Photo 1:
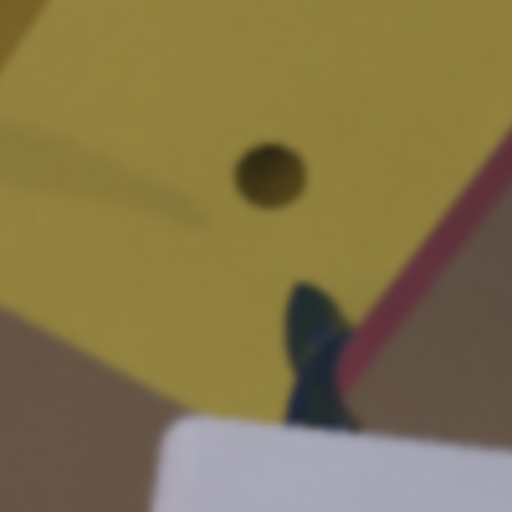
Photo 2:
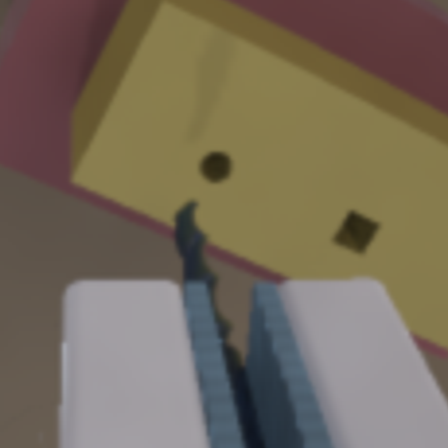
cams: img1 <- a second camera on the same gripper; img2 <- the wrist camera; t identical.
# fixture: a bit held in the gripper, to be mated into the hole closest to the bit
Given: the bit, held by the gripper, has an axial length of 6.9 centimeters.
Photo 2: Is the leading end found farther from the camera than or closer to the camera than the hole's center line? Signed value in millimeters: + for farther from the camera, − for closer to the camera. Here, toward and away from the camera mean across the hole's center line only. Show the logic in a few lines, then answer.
Photo 2: leading end at (185, 211), hole at (216, 167)
Photo 1: leading end at (319, 306), hole at (270, 176)
Let g be the gap along the axis, d the offset away from photo 2's camera, and s the offset to the right in photo 2
s ≈ -5.8 mm
In photo 2 it looks 4.4 mm out along the axis: 0.38 g + 0.92 d + 0.05 s = 4.4
In photo 1 it looks 8.1 mm out along the axis: 0.45 g - 0.15 d - 0.88 s = 8.1
Solving: g = 7.3 mm, d = 2.1 mm
Answer: 2.1
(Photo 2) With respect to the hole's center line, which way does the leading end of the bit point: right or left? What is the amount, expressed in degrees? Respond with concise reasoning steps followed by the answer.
Leading end at (185, 211)
10 mm back along its center line: (193, 243)
If it were straight, that would be at (193, 243)
The difference has a component of 0.0 px left
At about 7.91 px/mm, that's 0.0 / 7.91 = 0.0 mm
Its rear end leans asin(0.0 / 10) = 0° that way
Answer: 0°
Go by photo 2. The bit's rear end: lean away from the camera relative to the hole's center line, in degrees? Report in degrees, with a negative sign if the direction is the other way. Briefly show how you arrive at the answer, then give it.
Leading end at (185, 211)
10 mm back along its center line: (193, 243)
If it were straight, that would be at (193, 243)
The difference has a component of 0.0 px farther from the camera
At about 7.12 px/mm, that's 0.0 / 7.12 = 0.0 mm
Its rear end leans asin(0.0 / 10) = 0° that way
Answer: 0
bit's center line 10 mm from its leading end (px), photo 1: (321, 390)
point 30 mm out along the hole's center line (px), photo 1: (270, 429)
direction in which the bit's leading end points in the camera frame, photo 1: [-0.03, -0.51, 0.86]
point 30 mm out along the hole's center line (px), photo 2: (248, 261)
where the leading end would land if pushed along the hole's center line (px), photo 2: (180, 191)
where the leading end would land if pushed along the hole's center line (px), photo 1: (317, 250)
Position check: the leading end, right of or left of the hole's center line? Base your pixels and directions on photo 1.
right
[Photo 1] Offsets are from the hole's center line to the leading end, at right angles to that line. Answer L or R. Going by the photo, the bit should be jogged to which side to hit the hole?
L
